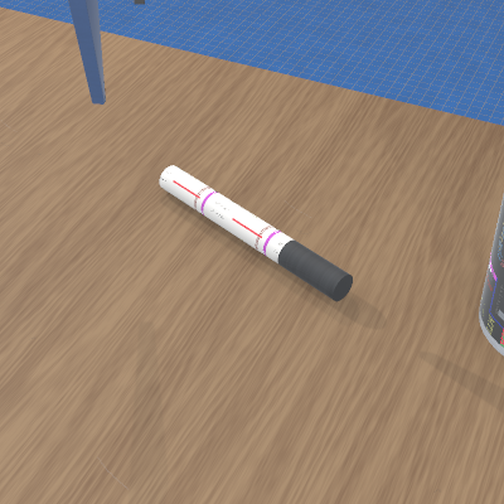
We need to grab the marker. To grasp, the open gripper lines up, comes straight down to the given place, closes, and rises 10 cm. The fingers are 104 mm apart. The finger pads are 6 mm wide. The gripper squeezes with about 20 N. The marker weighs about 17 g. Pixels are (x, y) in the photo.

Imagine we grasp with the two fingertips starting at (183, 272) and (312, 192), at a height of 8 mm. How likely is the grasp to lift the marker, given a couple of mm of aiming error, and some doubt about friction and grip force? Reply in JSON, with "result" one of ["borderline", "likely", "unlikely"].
{"result": "likely"}
